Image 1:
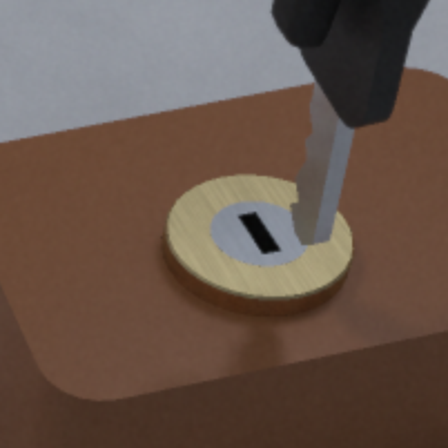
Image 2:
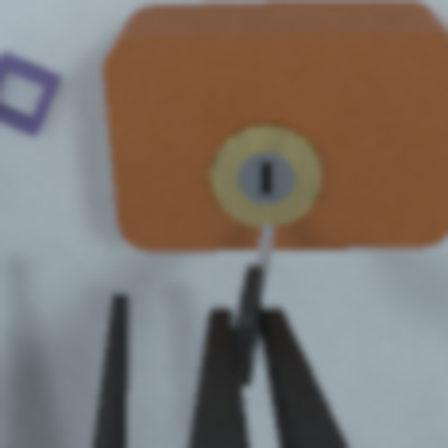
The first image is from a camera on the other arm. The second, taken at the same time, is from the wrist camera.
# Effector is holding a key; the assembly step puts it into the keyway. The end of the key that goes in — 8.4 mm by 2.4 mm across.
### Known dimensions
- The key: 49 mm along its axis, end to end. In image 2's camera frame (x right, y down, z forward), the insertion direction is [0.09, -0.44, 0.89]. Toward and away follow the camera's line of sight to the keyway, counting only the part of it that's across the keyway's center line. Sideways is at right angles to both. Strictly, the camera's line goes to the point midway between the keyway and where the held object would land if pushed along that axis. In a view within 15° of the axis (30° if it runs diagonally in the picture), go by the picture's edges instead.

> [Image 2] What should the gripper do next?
Swing the key's tail end 6.3° right and 2.2° toward the camera, pivoting on its tip. Twist it 3.6° counterclockwise, as seen from its tail end. Shift the key 11 mm toward the camera. Then slide it straight in.
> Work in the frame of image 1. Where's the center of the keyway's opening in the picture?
(259, 233)
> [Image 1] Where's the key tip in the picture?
(306, 236)
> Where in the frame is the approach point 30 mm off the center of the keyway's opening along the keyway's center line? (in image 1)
(303, 69)
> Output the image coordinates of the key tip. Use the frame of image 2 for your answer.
(268, 234)
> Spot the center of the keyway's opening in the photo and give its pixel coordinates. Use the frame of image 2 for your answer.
(266, 179)
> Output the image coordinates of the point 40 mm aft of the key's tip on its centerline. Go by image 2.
(248, 330)
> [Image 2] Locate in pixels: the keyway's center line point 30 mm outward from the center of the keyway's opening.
(267, 235)
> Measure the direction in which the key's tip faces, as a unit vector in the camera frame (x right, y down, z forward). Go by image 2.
[0.20, -0.48, 0.86]
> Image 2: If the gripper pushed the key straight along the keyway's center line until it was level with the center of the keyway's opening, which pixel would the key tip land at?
(268, 218)
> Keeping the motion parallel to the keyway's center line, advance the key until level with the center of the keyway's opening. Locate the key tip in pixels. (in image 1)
(292, 281)
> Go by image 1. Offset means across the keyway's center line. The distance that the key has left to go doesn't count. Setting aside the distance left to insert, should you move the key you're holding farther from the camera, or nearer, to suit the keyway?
Farther
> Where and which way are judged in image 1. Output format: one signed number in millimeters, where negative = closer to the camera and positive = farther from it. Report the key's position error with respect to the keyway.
-9
